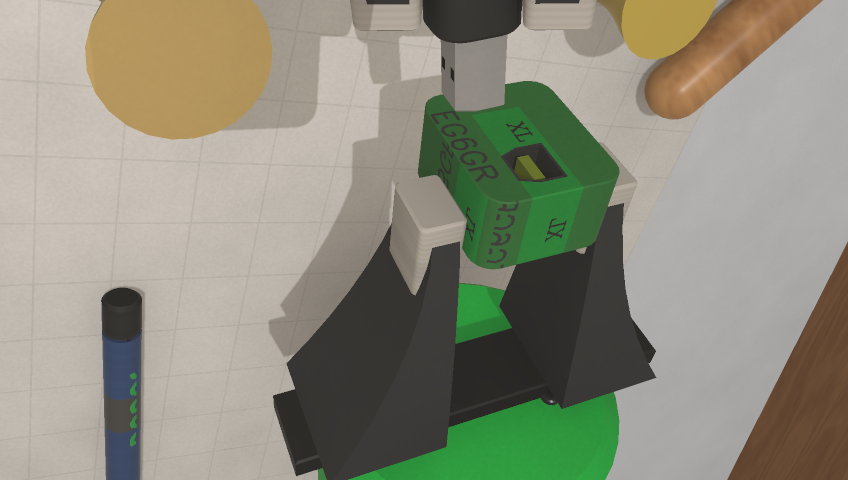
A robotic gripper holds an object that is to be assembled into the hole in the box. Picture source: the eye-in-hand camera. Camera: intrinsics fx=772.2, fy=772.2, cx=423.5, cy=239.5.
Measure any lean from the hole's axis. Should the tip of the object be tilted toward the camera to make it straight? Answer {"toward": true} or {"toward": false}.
{"toward": false}
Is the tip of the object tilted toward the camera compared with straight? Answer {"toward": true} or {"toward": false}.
{"toward": true}
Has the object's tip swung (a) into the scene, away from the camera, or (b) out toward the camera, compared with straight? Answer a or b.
b
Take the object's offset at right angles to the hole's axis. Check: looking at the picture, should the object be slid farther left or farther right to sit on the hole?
Farther right
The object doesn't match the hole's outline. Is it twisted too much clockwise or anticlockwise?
clockwise
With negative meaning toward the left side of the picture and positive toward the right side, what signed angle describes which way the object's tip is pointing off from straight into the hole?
+7.5°
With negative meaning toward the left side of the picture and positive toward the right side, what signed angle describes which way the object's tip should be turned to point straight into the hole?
-7.5°
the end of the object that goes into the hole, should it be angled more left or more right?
left
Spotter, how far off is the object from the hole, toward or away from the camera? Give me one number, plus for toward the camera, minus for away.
+9.8 mm
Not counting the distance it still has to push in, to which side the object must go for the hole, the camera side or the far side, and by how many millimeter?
To the far side, 9.8 mm.
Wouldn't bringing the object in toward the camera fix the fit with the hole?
No
